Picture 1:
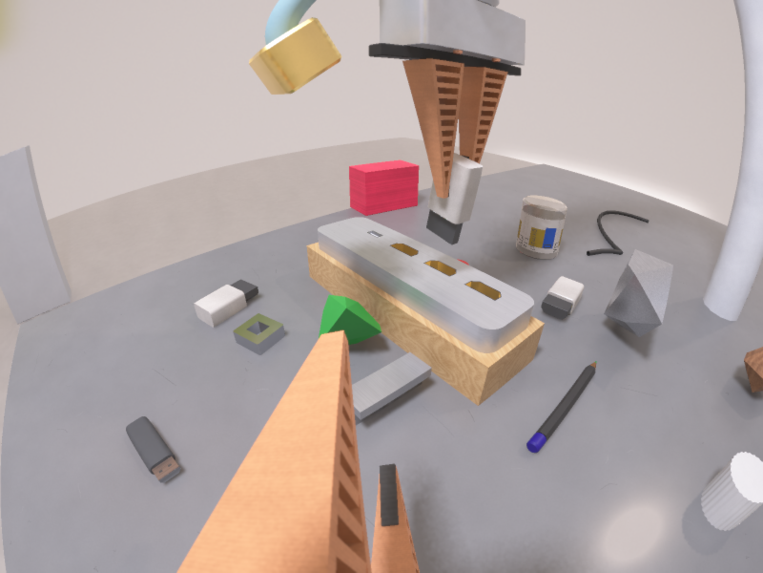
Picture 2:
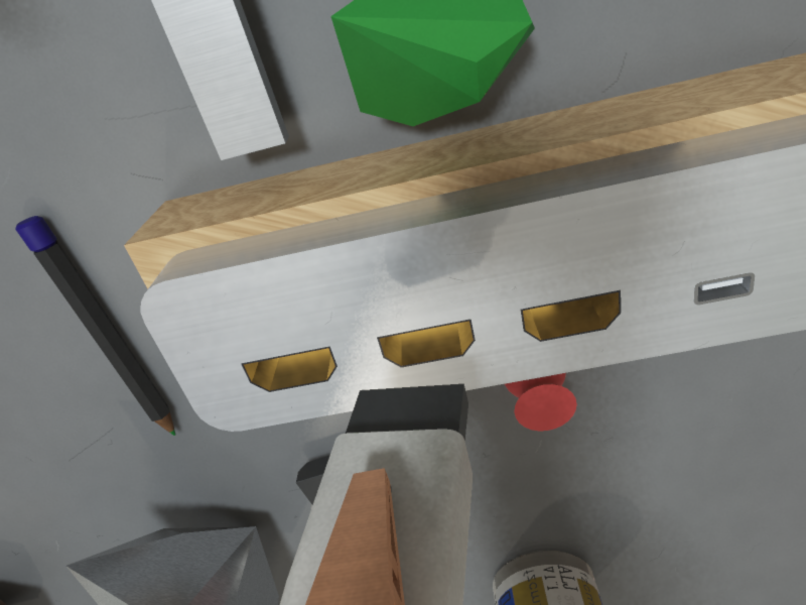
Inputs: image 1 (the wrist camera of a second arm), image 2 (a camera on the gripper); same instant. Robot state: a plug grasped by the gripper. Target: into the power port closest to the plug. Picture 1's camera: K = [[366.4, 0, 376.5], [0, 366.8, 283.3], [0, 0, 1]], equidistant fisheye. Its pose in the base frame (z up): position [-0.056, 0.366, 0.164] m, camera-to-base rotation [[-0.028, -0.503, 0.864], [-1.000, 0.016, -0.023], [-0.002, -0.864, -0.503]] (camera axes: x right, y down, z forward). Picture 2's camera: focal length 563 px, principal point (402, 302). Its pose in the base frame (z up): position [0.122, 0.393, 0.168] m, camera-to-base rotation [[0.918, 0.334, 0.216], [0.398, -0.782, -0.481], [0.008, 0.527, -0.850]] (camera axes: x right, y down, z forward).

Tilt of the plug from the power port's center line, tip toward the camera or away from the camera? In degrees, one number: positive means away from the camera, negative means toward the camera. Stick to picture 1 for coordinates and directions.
7

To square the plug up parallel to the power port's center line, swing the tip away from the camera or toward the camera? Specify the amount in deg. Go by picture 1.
Toward, 7°

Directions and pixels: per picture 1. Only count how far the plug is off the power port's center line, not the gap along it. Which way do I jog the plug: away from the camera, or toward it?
away

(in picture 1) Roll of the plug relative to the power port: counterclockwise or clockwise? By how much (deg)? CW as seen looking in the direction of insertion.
0°

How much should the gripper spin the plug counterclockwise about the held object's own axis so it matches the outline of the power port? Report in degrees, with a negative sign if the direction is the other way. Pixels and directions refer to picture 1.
0

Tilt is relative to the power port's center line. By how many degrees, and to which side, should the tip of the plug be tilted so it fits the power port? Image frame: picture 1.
8° to the right

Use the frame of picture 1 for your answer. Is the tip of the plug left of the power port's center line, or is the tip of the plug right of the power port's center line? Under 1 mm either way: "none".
none
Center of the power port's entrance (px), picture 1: (441, 267)
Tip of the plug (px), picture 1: (443, 234)
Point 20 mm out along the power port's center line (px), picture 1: (444, 240)
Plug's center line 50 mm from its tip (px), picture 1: (460, 161)
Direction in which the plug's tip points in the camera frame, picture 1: [-0.11, 0.78, 0.62]
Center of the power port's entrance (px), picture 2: (427, 345)
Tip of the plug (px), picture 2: (415, 402)
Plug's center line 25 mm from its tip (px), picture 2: (395, 497)
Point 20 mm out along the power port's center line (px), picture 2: (431, 396)
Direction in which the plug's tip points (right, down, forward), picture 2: [0.16, -0.55, 0.82]
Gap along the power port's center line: 2.63 cm
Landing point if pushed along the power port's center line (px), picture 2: (412, 334)
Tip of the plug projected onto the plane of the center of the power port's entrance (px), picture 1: (440, 270)

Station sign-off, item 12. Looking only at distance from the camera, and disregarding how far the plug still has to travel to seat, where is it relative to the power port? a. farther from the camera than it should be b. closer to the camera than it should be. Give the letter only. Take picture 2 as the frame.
b

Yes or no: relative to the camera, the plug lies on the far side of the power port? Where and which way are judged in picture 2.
No
